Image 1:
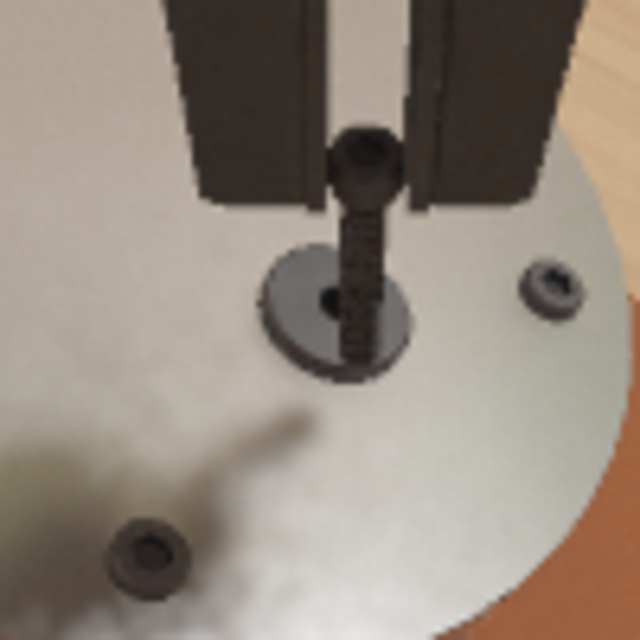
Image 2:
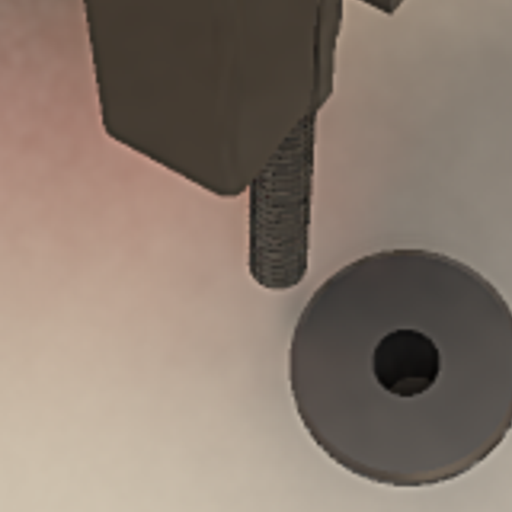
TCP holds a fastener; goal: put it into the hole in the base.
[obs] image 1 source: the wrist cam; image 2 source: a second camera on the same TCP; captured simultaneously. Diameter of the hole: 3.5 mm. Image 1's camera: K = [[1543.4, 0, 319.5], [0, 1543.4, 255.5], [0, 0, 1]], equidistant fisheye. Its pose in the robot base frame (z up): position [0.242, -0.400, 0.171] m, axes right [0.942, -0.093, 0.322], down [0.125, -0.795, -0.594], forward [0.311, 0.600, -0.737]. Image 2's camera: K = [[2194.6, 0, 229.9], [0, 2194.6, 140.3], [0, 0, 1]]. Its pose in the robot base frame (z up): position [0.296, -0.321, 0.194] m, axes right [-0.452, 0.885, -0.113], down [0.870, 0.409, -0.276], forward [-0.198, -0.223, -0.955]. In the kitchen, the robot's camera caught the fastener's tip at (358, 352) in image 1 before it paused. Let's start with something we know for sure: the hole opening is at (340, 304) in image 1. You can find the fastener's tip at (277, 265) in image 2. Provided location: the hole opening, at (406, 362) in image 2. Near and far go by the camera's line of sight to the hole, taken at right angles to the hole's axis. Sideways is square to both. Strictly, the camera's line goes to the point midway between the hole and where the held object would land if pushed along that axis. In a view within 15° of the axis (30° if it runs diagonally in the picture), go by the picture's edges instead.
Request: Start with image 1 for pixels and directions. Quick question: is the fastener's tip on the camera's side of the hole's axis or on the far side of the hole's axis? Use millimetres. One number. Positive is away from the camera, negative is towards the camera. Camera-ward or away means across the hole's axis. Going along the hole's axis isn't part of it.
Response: -6.8

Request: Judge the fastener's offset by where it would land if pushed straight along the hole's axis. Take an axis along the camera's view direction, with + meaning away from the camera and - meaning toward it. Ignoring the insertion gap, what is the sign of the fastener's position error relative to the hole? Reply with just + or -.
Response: -

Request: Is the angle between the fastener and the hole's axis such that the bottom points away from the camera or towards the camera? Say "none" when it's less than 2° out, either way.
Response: away

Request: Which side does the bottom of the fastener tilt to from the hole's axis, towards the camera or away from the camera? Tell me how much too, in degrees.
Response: 12.4° away

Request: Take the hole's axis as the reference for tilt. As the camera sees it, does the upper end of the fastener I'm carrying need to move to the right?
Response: Yes

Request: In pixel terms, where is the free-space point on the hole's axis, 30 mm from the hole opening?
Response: (501, 27)

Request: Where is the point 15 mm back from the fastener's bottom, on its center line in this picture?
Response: (363, 229)

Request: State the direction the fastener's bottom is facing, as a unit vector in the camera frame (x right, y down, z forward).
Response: [0.00, 0.56, 0.83]

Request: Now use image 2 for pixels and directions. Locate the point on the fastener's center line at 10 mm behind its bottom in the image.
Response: (281, 153)

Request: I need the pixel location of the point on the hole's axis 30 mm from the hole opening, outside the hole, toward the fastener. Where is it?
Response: (377, 220)

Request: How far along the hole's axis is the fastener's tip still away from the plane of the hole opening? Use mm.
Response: 4.4 mm

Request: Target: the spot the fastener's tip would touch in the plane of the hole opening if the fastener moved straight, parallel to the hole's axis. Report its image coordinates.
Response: (285, 284)

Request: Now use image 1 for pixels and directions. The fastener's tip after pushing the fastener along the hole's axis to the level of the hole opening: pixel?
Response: (338, 385)

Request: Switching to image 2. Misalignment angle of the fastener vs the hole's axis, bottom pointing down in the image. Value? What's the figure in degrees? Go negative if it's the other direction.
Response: 18.2

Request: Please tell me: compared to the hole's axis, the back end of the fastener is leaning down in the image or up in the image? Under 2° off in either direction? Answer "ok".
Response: up
